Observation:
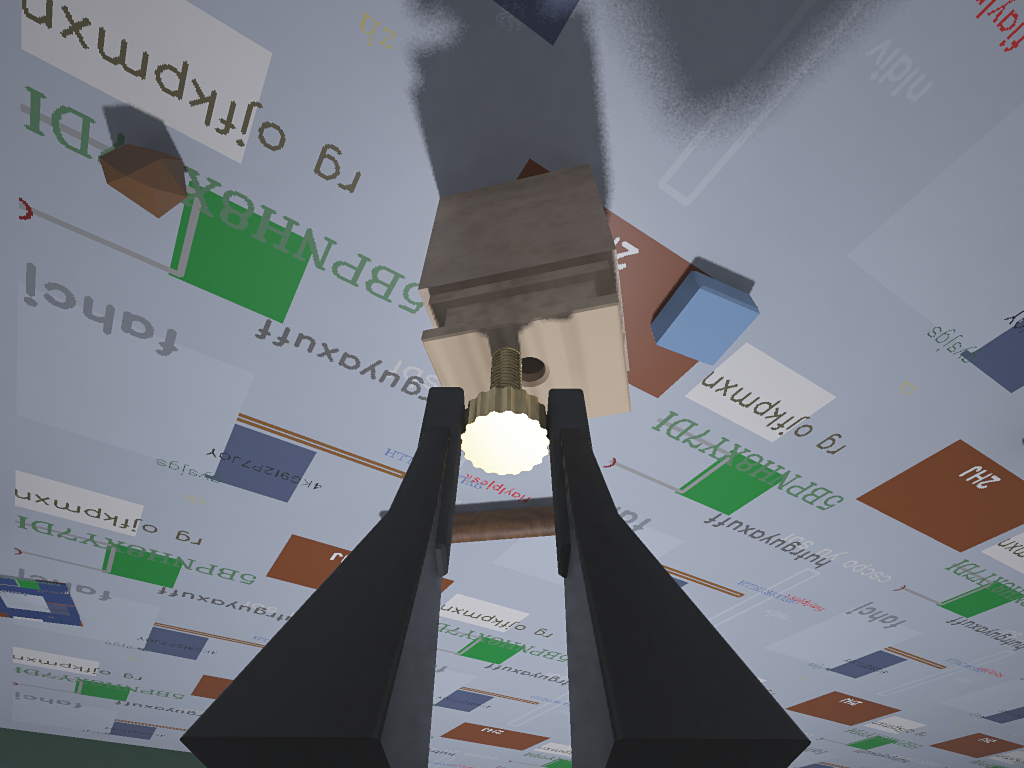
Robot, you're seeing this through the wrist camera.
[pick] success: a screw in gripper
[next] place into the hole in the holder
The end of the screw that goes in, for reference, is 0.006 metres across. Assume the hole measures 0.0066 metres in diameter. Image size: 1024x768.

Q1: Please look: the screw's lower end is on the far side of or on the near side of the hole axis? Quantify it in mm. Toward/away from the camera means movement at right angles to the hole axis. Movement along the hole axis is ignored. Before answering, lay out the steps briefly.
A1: Tip at (506,358), hole at (529,372)
Gap along the axis ≈ 0.3 mm
Pushed straight in, it lands at (506,357)
Its miss has a component of 15.0 px to the near side
Scale that way ≈ 3.86 px/mm
Offset = 15.0 / 3.86 = 3.9 mm
Answer: Near side, 3.9 mm
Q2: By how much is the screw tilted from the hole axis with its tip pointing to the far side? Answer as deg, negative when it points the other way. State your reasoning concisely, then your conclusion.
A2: If it were straight, the screw would be seen about 39° from end-on
It's seen about 36° from end-on
Its back end leans 39 - 36 = 3° to the near side, so its tip points to the far side
Answer: 3
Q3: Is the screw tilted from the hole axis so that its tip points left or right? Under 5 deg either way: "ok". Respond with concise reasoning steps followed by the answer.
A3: Tip at (506,358)
20 mm back along its center line: (505,429)
If it were straight, that would be at (506,434)
The difference has a component of 0.9 px left
At about 6.01 px/mm, that's 0.9 / 6.01 = 0.1 mm
Its back end leans asin(0.1 / 20) = 0° that way
Answer: ok
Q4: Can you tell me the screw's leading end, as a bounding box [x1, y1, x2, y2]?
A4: [491, 346, 521, 370]
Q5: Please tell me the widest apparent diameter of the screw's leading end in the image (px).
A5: 30 px
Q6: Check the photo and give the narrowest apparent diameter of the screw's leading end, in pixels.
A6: 24 px
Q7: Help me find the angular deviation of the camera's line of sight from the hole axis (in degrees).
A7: 41 deg
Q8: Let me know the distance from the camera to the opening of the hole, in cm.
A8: 10.6 cm
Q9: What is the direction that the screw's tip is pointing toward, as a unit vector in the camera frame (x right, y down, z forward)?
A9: [0.00, -0.61, 0.79]
